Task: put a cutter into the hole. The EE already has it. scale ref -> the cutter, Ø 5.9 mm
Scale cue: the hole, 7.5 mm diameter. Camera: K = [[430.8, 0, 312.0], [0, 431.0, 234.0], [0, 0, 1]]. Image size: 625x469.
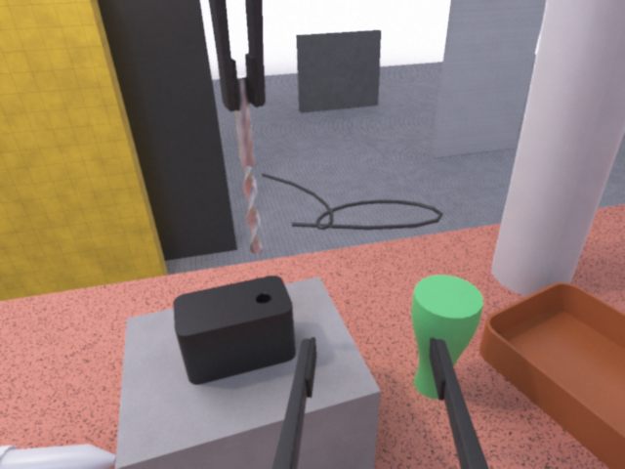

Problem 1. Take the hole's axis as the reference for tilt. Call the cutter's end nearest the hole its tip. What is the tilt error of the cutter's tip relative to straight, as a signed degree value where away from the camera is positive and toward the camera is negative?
-3°

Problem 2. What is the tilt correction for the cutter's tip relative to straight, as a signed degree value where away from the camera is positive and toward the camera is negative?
+3°

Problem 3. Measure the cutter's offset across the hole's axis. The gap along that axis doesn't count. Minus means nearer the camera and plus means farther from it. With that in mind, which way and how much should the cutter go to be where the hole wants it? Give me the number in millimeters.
-1.9 mm

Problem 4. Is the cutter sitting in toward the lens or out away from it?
out

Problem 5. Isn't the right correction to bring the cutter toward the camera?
Yes
